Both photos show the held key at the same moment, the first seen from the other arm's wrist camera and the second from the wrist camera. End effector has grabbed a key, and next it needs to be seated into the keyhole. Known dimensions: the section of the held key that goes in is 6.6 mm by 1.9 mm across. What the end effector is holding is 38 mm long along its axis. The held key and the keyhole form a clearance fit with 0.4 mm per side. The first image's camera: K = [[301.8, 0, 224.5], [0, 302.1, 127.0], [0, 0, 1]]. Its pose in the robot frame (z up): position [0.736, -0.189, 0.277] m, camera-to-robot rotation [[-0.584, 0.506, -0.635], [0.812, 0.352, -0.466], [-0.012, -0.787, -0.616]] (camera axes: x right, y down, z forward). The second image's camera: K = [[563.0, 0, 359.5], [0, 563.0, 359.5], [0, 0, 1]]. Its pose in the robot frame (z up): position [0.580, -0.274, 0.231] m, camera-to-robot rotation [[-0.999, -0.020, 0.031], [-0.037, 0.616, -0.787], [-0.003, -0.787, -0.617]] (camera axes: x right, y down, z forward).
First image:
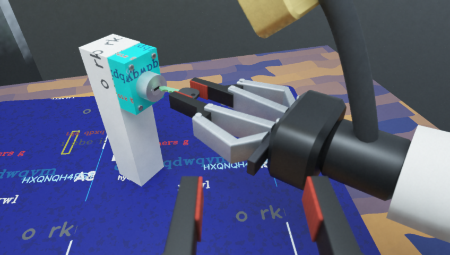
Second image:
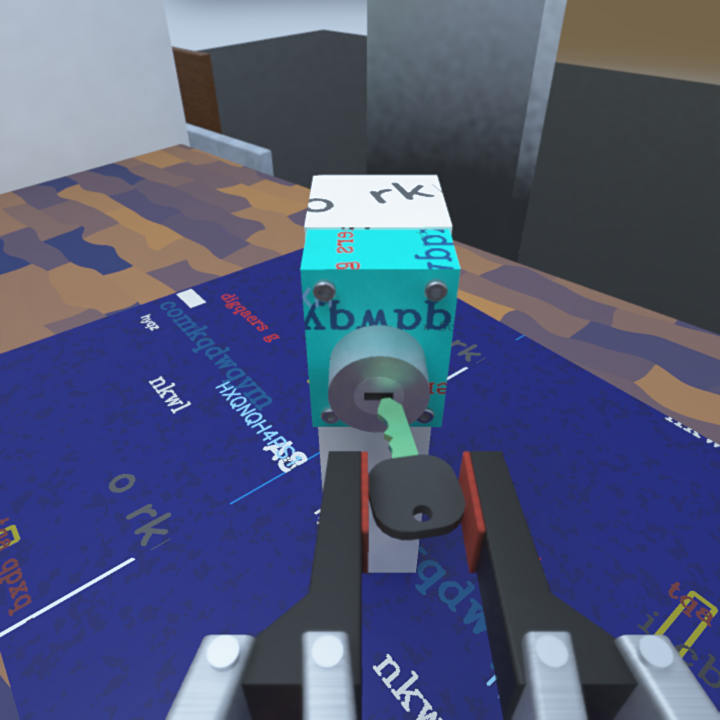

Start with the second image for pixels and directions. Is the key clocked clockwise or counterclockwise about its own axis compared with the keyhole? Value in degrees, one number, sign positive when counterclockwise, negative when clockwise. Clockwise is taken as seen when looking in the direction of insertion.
0
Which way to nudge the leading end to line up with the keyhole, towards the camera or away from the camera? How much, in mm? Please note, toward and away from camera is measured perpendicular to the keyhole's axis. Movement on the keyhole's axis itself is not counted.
0 mm
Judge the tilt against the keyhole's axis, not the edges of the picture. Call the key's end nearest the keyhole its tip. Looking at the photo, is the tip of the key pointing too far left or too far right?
It's pointing too far left.
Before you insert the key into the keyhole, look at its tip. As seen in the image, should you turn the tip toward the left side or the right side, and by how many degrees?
The right side, 10 degrees
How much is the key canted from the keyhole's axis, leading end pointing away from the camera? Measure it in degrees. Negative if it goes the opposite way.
-1
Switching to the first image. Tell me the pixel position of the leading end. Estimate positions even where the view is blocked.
[159, 88]
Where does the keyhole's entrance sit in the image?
[156, 88]
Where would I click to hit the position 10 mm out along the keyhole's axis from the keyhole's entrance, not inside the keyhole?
[164, 91]
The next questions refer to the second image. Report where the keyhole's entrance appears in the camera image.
[378, 396]
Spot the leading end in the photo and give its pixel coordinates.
[385, 401]
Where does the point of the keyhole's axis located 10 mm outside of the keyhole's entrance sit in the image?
[380, 424]
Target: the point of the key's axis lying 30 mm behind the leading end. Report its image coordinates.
[416, 499]
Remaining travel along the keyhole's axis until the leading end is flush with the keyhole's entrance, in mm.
2 mm
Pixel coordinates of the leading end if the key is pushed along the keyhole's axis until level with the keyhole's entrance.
[385, 394]
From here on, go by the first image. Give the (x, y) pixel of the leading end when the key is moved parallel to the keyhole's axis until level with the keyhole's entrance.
[157, 87]
